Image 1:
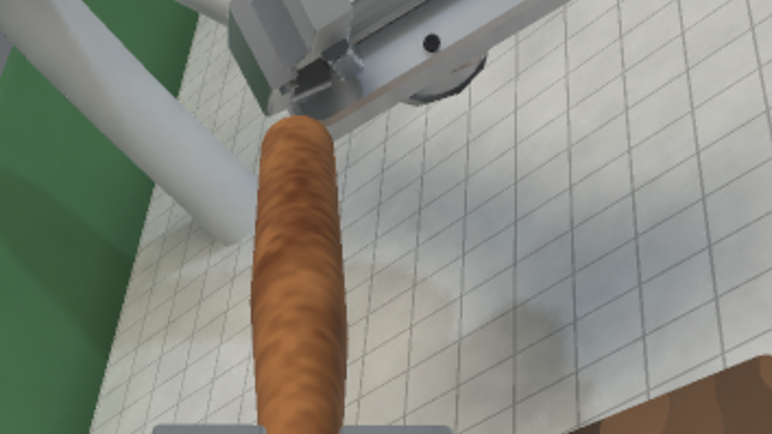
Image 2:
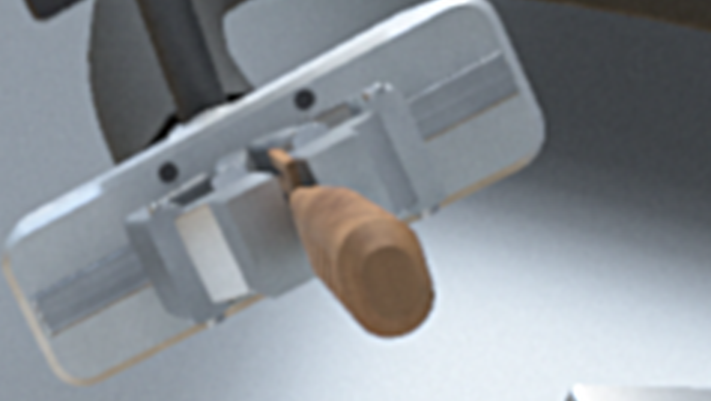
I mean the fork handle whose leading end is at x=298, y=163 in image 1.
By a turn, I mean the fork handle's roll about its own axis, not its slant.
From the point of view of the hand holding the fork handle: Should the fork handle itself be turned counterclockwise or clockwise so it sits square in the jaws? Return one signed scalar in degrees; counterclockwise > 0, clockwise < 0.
-6
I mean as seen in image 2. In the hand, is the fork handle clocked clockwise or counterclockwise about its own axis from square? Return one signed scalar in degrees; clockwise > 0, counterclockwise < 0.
6
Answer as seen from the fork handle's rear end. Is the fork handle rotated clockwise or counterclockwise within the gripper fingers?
Counterclockwise
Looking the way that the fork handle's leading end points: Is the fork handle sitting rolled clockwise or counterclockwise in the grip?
Counterclockwise
